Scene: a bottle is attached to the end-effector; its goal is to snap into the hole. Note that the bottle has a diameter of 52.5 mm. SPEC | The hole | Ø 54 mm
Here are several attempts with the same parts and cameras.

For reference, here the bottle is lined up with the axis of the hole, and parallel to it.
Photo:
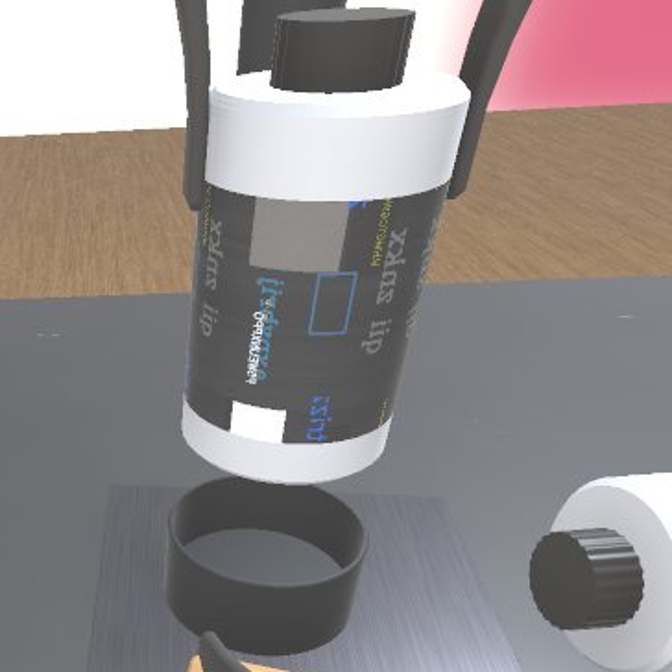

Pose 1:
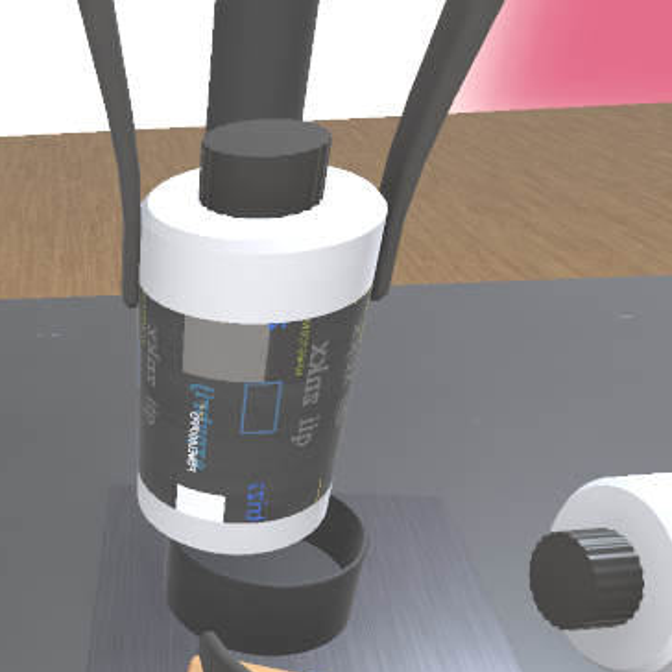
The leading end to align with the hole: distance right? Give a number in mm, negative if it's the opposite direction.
11
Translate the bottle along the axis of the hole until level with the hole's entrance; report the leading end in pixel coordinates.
(226, 525)
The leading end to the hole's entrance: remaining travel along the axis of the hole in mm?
10 mm

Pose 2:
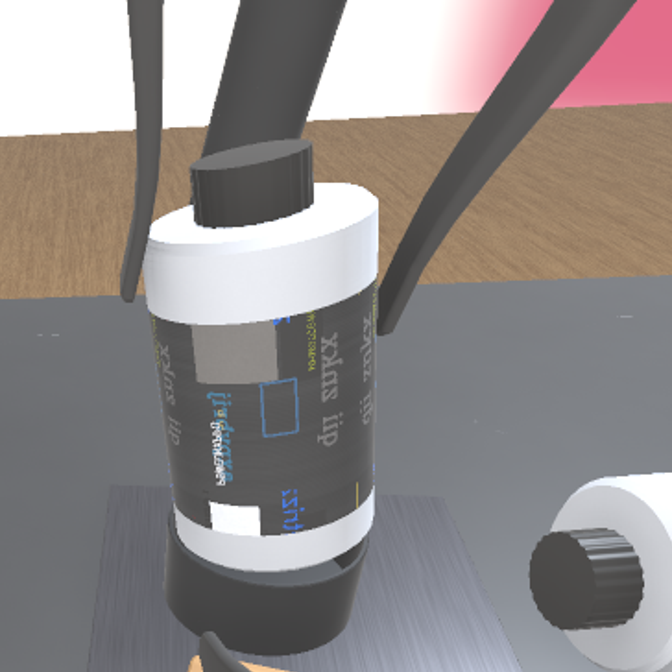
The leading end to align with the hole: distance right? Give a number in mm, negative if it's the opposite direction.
-1
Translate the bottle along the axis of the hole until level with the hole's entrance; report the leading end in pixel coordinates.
(268, 539)
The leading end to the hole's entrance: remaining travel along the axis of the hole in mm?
6 mm

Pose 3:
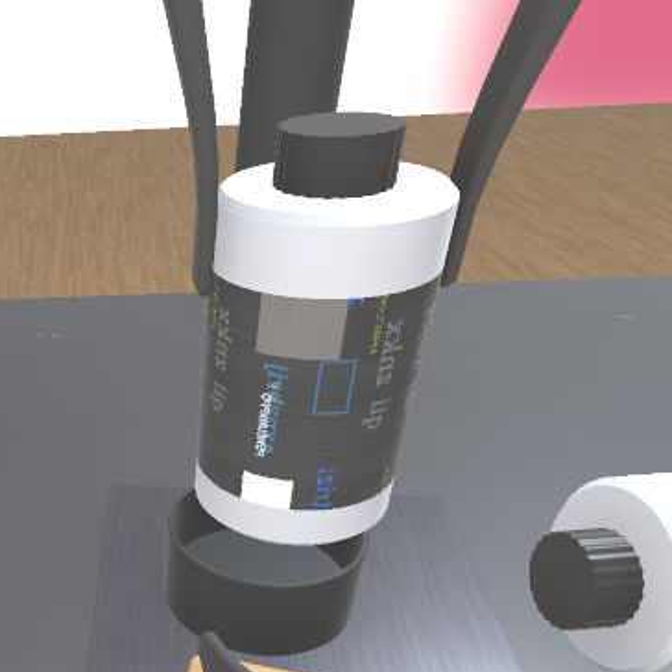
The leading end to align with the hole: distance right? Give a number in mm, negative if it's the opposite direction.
-5
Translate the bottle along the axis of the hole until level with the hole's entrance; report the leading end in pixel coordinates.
(283, 521)
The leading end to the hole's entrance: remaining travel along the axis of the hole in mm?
10 mm

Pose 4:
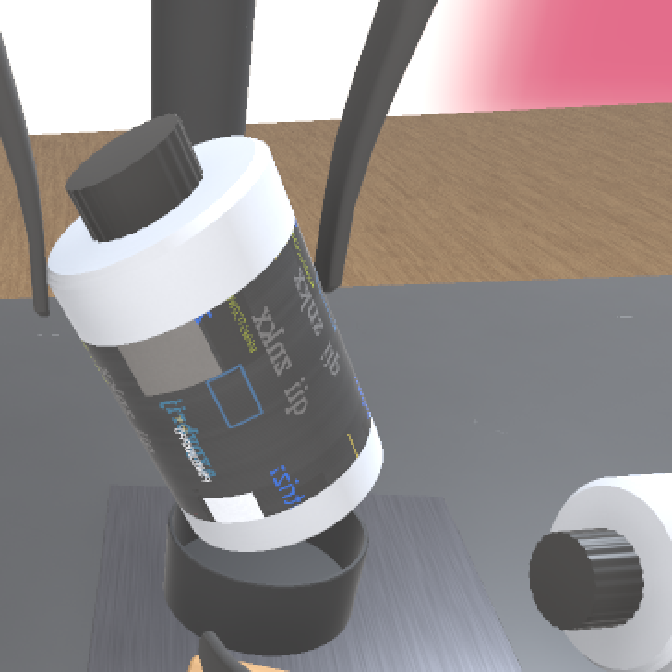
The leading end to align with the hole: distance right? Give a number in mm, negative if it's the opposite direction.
-3
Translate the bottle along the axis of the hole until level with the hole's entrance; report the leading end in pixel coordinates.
(272, 544)
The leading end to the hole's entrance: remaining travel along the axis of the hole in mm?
20 mm

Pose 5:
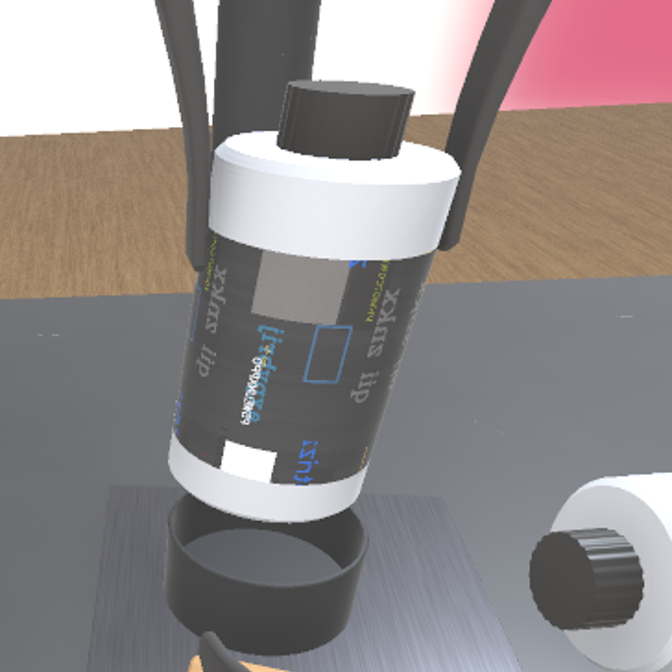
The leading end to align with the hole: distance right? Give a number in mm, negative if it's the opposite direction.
3
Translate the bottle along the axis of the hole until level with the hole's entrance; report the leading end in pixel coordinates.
(254, 522)
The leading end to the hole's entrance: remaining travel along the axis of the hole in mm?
16 mm

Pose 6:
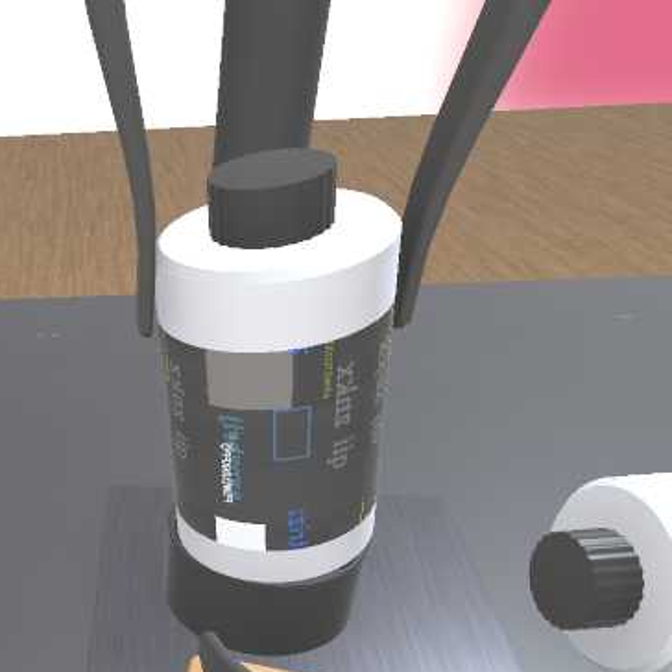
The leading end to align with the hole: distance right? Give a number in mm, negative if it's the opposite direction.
-2
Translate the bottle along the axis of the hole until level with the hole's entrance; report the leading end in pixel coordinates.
(270, 539)
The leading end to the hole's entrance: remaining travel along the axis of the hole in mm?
5 mm
